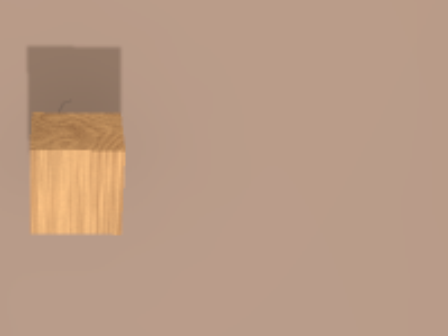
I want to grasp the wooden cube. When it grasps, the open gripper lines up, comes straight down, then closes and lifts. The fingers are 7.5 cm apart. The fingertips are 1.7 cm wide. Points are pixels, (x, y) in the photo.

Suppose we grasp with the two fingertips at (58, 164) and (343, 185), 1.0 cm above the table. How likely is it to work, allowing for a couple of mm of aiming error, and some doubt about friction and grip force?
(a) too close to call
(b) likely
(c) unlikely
c
